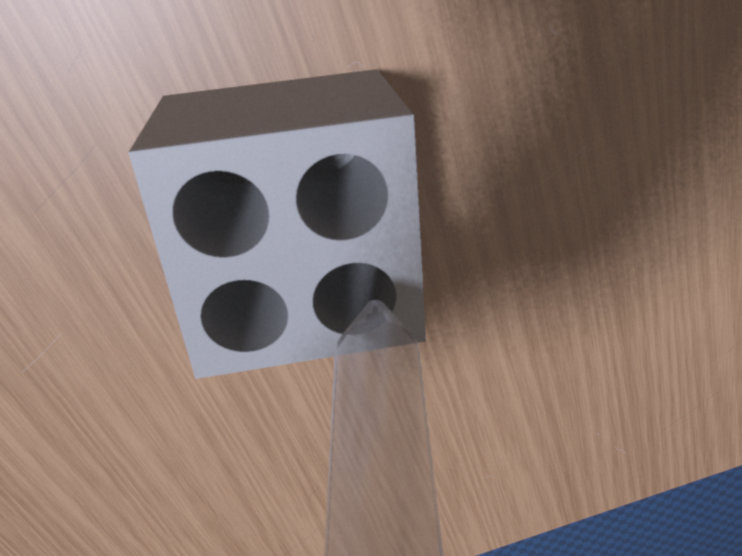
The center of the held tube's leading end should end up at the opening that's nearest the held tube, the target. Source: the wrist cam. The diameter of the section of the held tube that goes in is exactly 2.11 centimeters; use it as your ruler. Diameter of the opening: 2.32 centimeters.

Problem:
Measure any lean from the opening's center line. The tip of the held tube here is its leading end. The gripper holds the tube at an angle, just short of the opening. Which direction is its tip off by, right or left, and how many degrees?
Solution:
Right, 9 degrees

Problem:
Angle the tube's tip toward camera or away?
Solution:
away

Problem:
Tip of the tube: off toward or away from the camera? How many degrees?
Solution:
Toward, 3°

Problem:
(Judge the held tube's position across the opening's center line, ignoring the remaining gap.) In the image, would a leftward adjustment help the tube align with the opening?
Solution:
Yes

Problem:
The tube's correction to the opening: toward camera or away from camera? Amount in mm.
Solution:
Toward camera, 3 mm.

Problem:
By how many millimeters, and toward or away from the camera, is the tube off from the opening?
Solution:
3 mm away from the camera.
